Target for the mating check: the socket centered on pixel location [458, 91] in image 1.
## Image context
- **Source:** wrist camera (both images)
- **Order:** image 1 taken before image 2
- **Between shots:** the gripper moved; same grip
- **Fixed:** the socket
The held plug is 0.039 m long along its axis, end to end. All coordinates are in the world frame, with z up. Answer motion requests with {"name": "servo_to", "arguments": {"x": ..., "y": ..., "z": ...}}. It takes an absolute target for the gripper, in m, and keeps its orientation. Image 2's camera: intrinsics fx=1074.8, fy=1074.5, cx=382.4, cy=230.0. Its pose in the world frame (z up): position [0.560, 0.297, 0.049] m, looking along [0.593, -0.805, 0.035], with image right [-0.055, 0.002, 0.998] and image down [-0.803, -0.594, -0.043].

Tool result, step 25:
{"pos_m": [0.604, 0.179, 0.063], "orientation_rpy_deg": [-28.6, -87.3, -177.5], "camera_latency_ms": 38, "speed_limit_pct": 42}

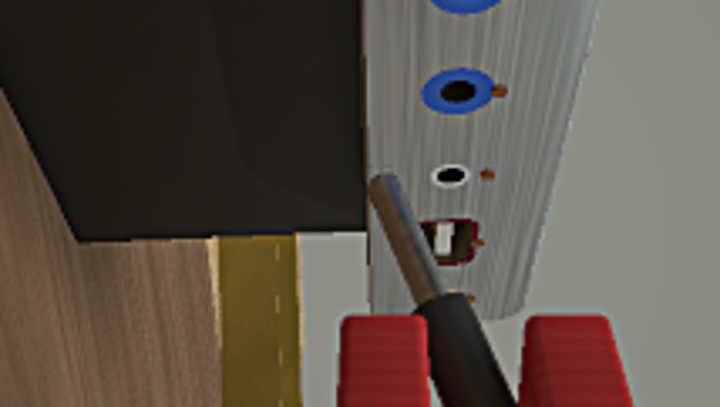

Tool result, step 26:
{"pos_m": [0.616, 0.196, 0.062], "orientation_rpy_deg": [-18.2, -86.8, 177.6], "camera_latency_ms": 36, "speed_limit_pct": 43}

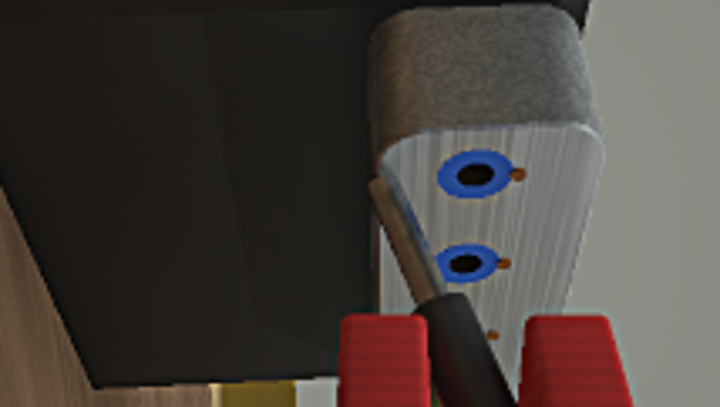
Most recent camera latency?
36 ms

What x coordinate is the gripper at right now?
0.616

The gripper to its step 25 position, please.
{"name": "servo_to", "arguments": {"x": 0.604, "y": 0.179, "z": 0.063}}

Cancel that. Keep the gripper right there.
{"name": "servo_to", "arguments": {"x": 0.616, "y": 0.196, "z": 0.062}}
